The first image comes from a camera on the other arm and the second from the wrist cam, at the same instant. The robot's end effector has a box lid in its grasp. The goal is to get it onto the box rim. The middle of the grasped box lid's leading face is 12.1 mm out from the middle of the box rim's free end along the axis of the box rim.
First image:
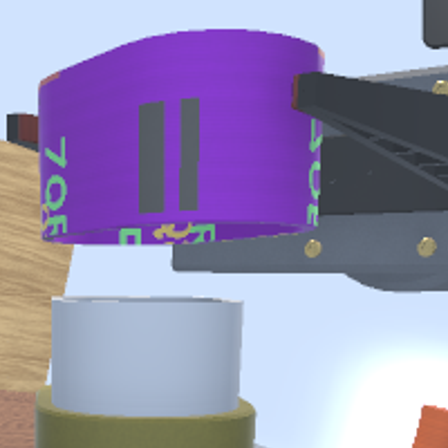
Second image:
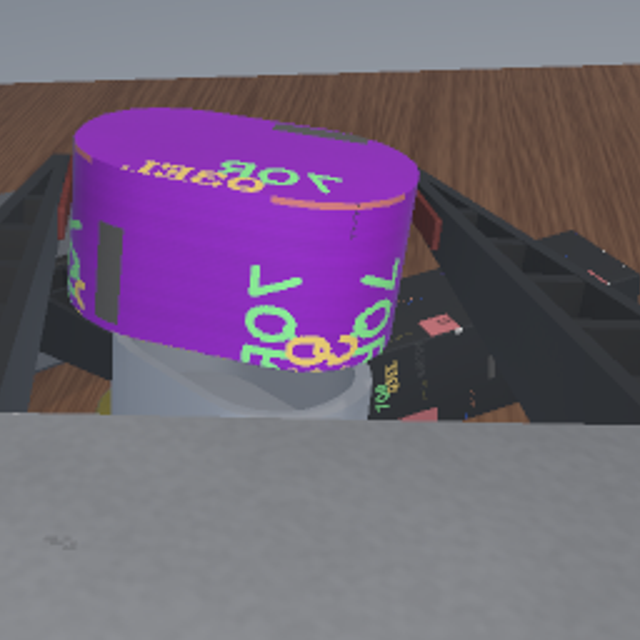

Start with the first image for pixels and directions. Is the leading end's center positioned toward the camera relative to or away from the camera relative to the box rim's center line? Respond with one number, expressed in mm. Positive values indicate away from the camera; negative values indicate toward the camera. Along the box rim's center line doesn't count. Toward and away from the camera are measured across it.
3.1

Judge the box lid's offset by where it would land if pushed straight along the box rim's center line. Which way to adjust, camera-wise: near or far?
Near.

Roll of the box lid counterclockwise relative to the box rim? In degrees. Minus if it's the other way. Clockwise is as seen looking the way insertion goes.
32

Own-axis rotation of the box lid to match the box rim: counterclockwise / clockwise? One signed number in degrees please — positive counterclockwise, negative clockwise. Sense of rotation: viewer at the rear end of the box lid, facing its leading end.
-32

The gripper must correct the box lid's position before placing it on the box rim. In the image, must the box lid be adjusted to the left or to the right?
To the left

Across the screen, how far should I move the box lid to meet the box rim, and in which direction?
5.5 mm to the left

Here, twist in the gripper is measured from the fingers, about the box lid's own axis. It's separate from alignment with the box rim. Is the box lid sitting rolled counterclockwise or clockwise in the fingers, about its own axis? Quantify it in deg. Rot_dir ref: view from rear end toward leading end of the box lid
clockwise, 18°

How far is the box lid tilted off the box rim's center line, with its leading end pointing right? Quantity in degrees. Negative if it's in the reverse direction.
1

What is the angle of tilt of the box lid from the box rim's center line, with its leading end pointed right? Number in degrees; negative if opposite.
1

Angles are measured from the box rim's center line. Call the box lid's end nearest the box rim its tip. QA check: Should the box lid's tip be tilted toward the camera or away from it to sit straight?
The tip should be tilted 2° away from the camera.
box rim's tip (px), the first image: (141, 298)
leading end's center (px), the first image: (171, 235)
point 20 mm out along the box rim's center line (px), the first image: (143, 191)
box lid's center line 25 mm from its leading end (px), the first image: (172, 99)
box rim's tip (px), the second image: (237, 347)
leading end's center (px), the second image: (228, 302)
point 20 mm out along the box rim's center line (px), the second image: (245, 251)
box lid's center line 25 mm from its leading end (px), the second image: (242, 172)
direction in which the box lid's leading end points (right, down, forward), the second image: [-0.08, 0.93, 0.37]
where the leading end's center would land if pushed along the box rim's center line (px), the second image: (224, 361)
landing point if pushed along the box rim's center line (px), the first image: (169, 298)

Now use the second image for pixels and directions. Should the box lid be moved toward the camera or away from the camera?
away from the camera

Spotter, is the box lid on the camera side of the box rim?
Yes
